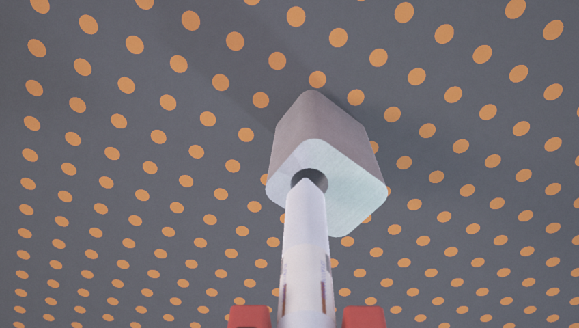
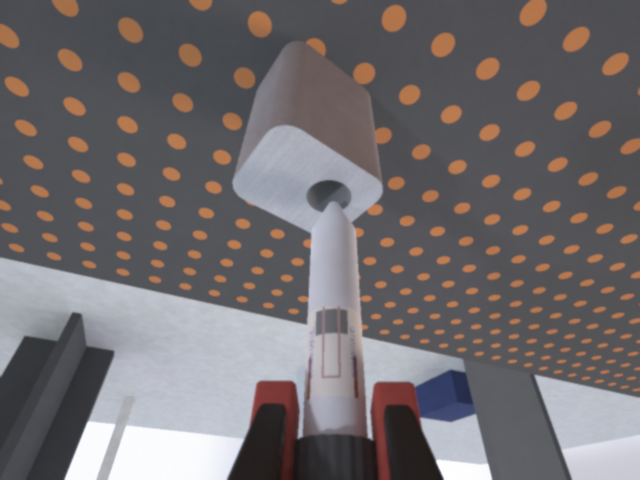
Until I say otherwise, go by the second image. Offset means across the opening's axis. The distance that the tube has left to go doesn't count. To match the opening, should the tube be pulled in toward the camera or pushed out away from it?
Pulled in
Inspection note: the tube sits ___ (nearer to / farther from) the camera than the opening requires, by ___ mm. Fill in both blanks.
Farther from, 2.3 mm
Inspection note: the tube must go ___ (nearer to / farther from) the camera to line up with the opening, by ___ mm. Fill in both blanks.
Nearer to, 2.3 mm
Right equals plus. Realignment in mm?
-1.6 mm
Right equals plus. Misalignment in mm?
1.6 mm
